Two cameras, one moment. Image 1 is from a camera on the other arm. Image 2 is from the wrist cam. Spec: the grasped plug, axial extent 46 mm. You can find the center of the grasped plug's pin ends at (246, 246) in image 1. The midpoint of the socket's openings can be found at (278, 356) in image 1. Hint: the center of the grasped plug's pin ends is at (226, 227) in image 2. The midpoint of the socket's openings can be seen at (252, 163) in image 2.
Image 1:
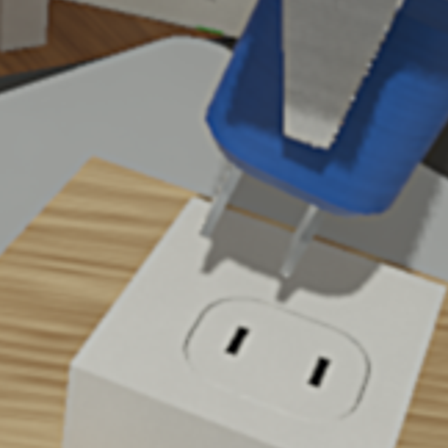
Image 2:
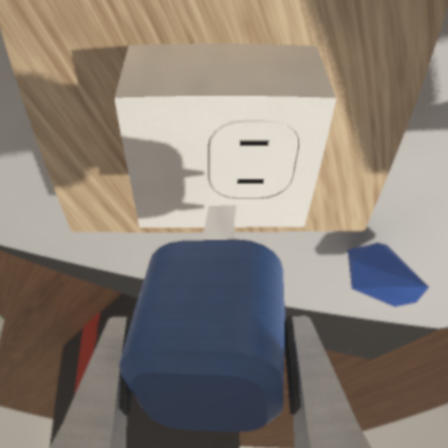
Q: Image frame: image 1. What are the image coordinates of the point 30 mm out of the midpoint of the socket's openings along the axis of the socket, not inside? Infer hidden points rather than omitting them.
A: (328, 186)
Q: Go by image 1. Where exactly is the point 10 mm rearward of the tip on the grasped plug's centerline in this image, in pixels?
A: (276, 191)
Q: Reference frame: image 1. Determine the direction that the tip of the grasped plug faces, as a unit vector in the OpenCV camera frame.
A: [-0.37, 0.71, 0.60]
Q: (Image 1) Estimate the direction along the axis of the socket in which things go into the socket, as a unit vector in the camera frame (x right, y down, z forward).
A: [-0.14, 0.73, 0.67]
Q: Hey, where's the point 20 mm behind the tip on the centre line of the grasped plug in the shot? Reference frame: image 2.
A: (217, 292)
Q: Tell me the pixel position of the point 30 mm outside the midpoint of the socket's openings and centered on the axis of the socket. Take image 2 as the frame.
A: (262, 272)
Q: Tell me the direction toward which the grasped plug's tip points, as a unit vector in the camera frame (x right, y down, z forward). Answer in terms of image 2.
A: [0.11, -0.61, 0.78]
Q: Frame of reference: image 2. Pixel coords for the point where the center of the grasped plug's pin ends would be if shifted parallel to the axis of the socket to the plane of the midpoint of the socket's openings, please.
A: (224, 189)
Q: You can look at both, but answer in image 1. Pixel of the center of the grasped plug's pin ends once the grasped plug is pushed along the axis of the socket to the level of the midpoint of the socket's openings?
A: (231, 308)
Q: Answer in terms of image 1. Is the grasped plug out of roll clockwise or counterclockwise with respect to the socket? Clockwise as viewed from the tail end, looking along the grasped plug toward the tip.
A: counterclockwise
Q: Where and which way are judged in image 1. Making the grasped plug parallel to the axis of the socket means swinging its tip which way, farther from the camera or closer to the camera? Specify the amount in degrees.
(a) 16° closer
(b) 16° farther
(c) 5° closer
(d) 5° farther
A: d
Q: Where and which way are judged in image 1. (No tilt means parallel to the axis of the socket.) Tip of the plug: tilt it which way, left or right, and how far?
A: 13° to the right
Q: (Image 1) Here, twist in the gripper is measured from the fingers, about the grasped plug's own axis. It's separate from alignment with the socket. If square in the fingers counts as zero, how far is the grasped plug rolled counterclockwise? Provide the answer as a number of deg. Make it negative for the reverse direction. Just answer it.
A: +8
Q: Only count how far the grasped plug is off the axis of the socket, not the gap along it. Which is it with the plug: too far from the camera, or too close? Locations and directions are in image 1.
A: Too far from the camera, 7.7 mm.
